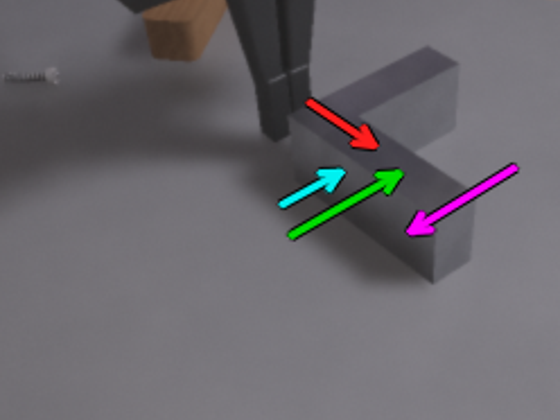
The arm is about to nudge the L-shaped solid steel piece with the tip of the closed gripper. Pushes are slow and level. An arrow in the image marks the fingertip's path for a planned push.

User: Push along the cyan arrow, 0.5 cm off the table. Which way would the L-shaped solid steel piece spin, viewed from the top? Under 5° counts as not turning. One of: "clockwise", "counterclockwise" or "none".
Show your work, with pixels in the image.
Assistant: The push goes from (282, 204) to (340, 172).
In the image, it goes mostly right.
The center of mass is at (384, 155). Projected to the push's height, it's at (385, 177).
The push's line passes above the center of mass.
Pushing right, above the center of mass, turns it clockwise.
Answer: clockwise
